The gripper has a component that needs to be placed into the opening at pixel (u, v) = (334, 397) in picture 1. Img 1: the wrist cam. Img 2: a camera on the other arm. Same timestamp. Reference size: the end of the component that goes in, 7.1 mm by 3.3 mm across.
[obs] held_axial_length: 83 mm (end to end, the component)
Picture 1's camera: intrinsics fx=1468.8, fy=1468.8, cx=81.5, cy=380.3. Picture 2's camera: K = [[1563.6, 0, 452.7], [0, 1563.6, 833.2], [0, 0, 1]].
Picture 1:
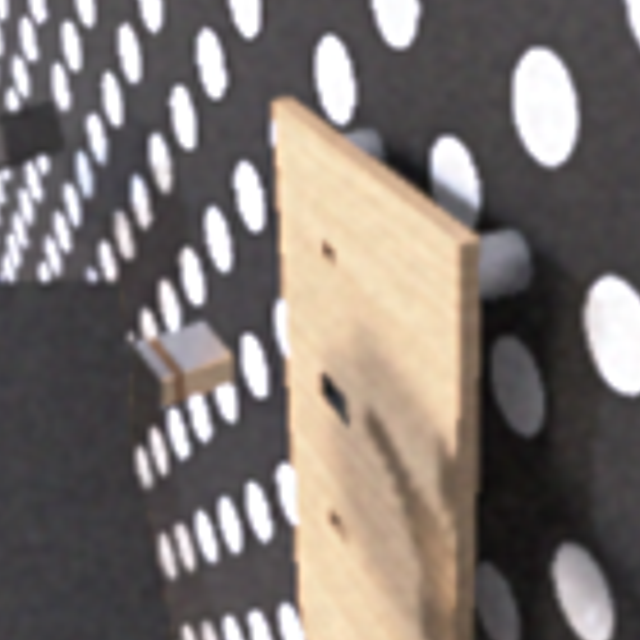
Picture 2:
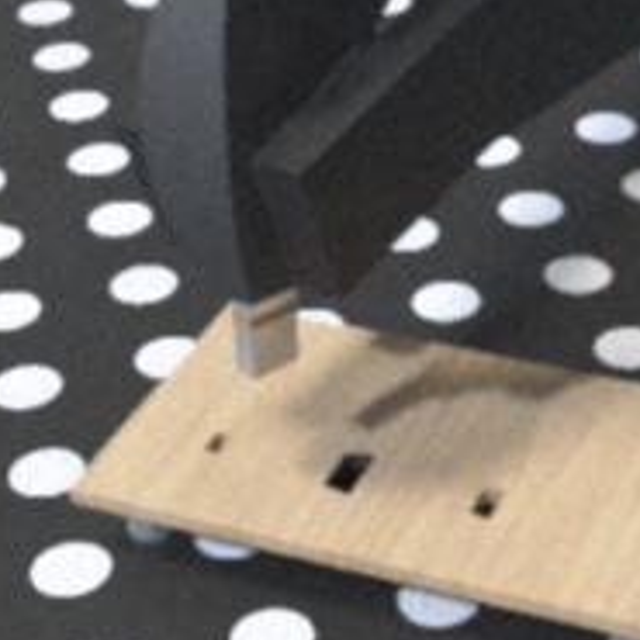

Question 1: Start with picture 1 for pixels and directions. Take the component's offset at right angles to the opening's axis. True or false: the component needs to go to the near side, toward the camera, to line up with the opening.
False
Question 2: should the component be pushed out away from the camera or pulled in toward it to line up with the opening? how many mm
pushed out away from the camera, 4 mm
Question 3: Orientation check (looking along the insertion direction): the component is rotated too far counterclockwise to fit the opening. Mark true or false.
False
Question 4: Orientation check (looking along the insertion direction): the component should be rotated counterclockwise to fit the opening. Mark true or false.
True
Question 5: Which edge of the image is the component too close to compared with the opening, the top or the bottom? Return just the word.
top
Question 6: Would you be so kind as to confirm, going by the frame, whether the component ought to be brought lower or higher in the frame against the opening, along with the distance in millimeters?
Lower, 7 mm
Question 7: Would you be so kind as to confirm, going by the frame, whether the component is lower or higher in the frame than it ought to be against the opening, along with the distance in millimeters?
Higher, 7 mm
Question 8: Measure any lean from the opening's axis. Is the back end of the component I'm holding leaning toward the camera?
Yes.
